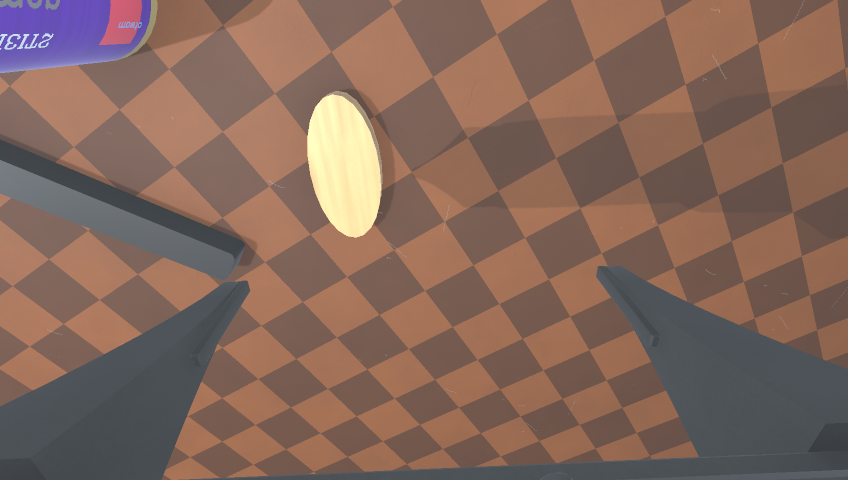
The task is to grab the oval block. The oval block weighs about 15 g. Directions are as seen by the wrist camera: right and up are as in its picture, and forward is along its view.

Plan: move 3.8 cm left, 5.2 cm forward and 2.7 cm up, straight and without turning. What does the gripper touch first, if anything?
Nothing
